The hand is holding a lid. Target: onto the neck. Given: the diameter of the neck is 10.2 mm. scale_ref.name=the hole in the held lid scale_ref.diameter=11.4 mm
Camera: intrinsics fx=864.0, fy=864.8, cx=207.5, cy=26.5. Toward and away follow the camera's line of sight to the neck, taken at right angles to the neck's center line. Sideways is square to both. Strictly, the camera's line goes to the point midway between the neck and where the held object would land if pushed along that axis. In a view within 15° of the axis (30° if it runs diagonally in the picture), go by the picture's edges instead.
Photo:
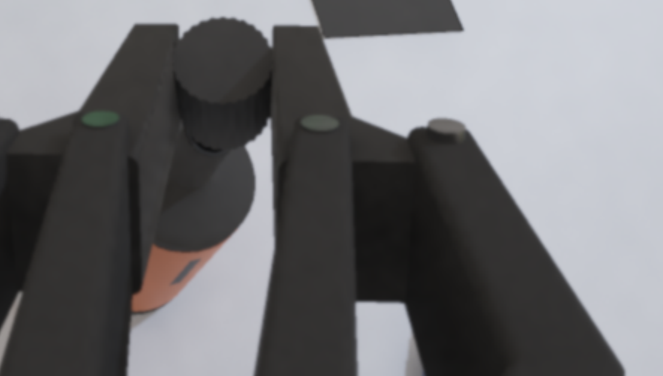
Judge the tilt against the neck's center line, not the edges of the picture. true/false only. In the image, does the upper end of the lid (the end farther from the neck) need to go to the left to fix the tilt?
false
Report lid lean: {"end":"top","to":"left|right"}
{"end":"top","to":"left"}
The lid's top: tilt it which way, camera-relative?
Away from the camera.
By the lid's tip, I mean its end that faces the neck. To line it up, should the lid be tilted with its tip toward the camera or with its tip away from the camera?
Tilt it 10.2° with its tip toward the camera.
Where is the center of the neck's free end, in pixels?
x=211, y=132
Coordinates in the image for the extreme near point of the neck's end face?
x=198, y=151
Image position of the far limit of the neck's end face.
x=223, y=113
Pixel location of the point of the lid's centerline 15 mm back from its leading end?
x=223, y=66
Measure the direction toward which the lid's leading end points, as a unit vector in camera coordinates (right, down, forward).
[0.04, 0.55, 0.84]
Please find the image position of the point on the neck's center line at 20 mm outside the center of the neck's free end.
x=244, y=81
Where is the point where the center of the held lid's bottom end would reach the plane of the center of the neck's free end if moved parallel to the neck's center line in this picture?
x=211, y=128
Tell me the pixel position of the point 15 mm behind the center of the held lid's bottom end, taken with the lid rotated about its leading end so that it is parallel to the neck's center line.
x=252, y=67
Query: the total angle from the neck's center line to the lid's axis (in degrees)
19.1°
